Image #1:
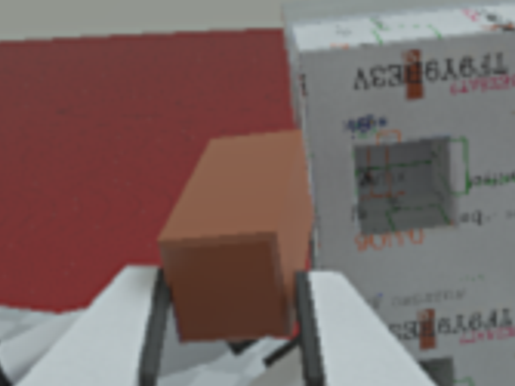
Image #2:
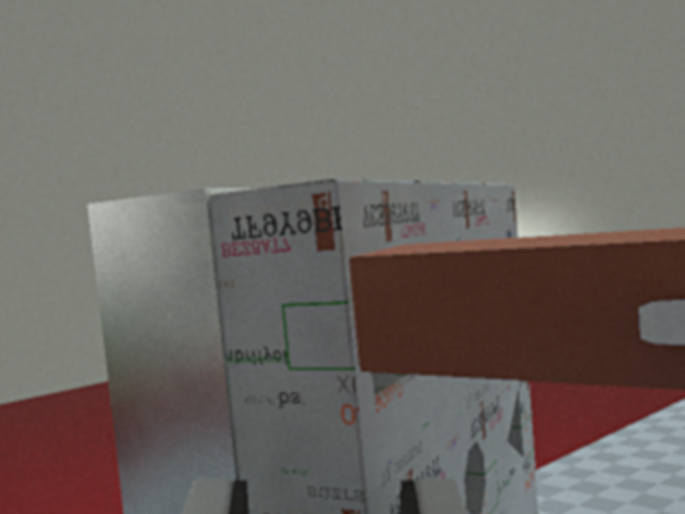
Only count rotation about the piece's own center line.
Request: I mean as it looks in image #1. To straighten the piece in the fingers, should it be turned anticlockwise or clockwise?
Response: clockwise
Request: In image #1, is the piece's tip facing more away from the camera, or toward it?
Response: away
